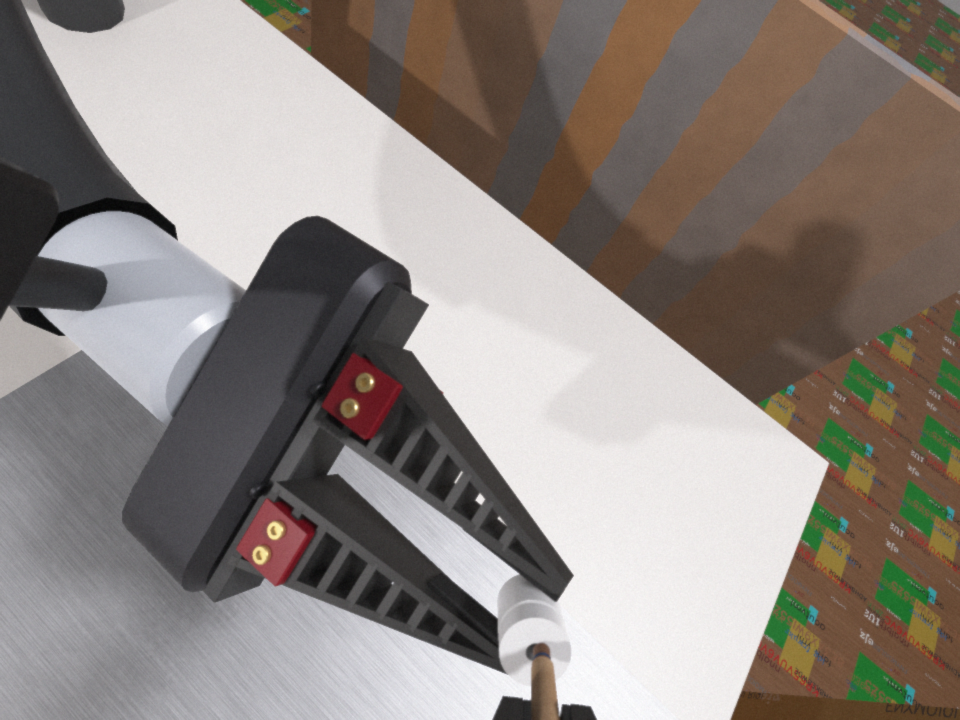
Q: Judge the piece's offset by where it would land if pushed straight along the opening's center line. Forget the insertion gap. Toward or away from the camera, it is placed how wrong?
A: Too much toward the camera
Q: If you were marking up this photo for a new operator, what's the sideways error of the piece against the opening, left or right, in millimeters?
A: Right, 1.5 mm
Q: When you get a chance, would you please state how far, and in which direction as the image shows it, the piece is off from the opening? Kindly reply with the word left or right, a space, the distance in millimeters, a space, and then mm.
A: right 1.5 mm
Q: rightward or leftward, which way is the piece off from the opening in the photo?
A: rightward
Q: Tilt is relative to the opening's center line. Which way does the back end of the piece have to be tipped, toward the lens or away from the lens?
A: Toward the lens
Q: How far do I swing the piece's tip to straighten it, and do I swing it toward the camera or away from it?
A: 4°, away from the camera
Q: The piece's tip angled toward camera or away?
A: toward
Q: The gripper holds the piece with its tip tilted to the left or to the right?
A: The tip is tilted to the right.
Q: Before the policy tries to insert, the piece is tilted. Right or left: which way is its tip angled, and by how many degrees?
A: Right, 4 degrees
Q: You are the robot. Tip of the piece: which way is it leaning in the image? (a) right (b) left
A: a
